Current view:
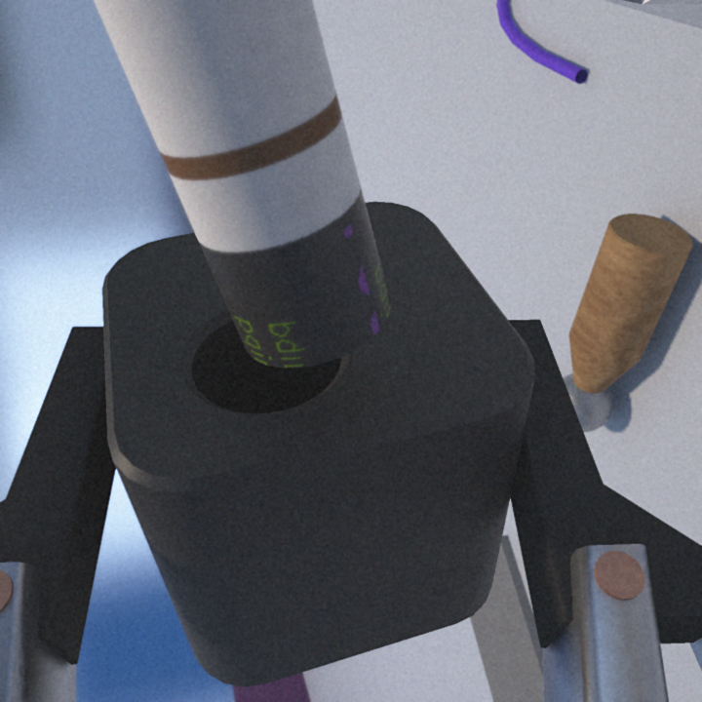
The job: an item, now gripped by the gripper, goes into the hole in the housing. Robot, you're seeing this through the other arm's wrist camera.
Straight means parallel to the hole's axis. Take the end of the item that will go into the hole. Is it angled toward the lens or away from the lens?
Toward the lens
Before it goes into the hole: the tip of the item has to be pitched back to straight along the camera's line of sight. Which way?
Away from the lens
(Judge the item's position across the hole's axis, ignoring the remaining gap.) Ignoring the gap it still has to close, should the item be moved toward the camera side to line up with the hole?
No
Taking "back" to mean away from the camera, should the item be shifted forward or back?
back
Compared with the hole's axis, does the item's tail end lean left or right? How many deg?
Left, 12°
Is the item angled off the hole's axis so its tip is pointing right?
Yes
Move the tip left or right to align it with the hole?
Left
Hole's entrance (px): (265, 351)
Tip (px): (317, 321)
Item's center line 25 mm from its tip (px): (221, 45)
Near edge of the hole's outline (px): (270, 405)
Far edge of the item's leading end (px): (311, 284)
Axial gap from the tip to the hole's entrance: 6 mm
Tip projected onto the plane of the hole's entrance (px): (321, 371)
